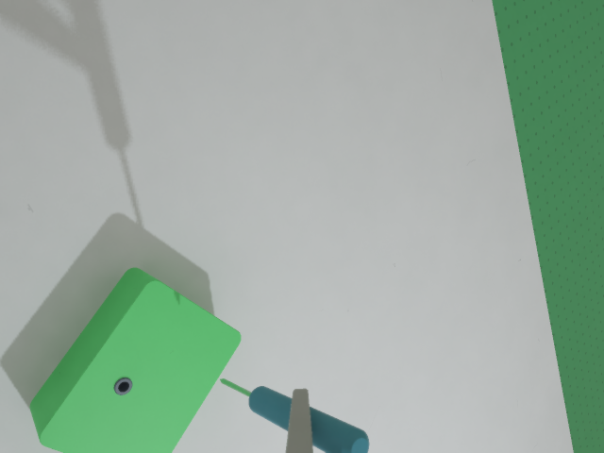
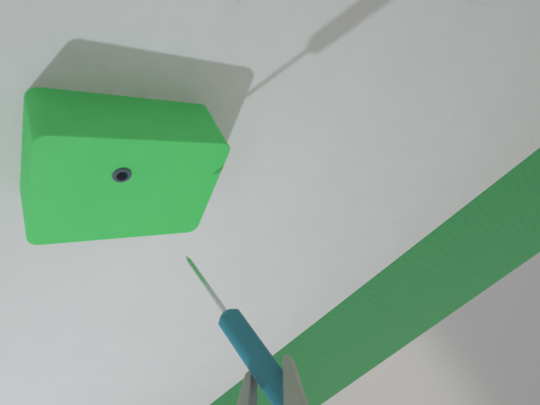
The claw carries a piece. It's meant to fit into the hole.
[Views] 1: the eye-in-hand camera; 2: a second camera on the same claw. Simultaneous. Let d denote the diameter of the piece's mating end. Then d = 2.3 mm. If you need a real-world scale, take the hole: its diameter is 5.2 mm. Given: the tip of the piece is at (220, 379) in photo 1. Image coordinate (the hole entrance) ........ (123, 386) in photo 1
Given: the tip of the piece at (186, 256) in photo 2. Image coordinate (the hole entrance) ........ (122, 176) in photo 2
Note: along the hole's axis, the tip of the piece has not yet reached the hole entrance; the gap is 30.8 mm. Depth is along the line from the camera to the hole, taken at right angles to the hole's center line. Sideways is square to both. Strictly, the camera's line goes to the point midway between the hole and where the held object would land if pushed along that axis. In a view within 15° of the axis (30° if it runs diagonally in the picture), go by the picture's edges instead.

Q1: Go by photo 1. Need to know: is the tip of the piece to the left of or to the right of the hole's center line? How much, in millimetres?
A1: 32.0 mm right

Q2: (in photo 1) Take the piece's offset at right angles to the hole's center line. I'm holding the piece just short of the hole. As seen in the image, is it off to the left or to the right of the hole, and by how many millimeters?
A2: To the right, 32.0 mm

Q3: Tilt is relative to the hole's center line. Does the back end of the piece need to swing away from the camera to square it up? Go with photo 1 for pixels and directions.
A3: Yes

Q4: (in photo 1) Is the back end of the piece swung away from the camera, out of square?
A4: No
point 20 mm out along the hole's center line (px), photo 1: (136, 404)
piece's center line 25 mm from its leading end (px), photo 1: (244, 391)
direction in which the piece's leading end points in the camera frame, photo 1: [-0.55, 0.07, 0.83]
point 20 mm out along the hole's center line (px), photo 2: (133, 208)
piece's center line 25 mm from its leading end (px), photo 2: (212, 293)
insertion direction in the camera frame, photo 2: [-0.43, -0.71, 0.56]
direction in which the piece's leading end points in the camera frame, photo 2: [-0.57, -0.59, 0.57]
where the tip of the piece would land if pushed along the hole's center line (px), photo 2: (167, 209)
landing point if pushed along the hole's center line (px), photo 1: (193, 357)
